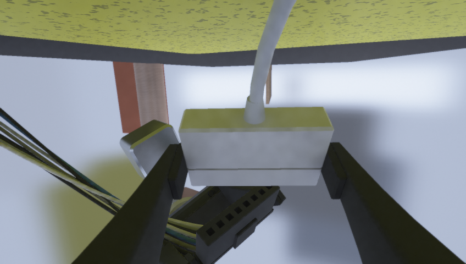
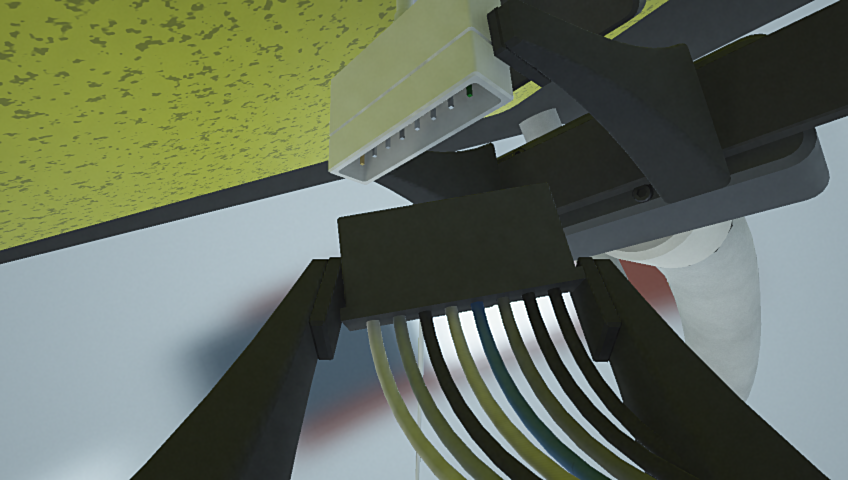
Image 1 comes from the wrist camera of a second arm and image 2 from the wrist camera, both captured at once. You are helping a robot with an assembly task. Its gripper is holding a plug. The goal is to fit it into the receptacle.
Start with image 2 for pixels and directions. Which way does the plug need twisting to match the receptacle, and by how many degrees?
Counterclockwise, 44°
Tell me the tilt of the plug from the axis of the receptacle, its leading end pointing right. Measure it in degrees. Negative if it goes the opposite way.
-7
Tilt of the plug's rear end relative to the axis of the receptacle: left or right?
right
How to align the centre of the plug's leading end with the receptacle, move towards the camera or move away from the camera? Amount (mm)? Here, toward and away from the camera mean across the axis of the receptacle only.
towards, 0.3 mm
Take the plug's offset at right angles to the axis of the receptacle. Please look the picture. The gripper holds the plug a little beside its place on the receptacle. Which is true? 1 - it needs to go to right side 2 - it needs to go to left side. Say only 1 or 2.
2
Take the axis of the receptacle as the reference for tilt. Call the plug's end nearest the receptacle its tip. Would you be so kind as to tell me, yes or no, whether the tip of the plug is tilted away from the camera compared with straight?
Yes
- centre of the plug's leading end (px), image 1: (242, 206)
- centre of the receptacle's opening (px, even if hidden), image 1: (252, 173)
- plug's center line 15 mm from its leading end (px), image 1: (237, 228)
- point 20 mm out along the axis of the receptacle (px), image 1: (251, 206)
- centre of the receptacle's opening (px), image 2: (409, 140)
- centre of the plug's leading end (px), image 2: (443, 207)
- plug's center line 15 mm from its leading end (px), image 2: (460, 288)
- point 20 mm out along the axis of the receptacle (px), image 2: (414, 242)
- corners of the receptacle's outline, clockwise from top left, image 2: (336, 172), (474, 81), (503, 101), (365, 182)
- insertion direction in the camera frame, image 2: [-0.05, -0.94, 0.33]
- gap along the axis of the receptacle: 13.8 mm
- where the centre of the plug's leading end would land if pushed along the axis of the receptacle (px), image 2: (438, 140)
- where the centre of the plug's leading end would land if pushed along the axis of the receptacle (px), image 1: (242, 183)
